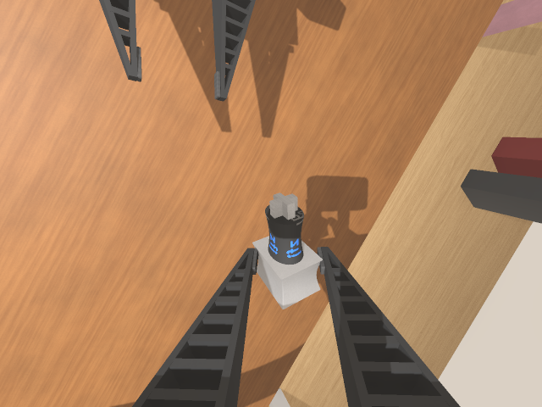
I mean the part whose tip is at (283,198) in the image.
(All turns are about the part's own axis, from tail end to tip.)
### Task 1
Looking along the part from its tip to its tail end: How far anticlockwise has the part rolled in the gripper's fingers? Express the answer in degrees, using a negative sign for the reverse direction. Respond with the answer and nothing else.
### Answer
+31

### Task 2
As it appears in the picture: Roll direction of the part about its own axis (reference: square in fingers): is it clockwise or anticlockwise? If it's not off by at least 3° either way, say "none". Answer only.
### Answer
Anticlockwise

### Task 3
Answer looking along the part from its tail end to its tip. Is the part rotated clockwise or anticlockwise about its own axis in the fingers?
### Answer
Clockwise
